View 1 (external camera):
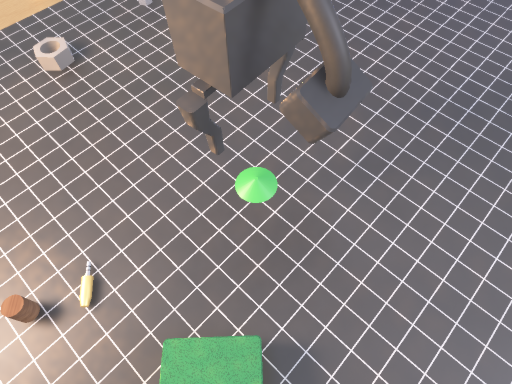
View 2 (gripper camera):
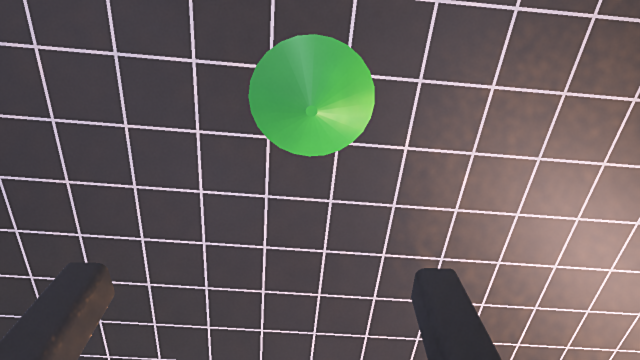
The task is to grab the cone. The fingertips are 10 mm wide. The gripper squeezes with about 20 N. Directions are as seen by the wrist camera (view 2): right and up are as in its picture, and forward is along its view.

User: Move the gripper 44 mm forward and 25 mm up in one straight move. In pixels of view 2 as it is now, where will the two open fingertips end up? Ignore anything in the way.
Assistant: (177, 171) and (382, 175)

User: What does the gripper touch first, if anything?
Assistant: Nothing
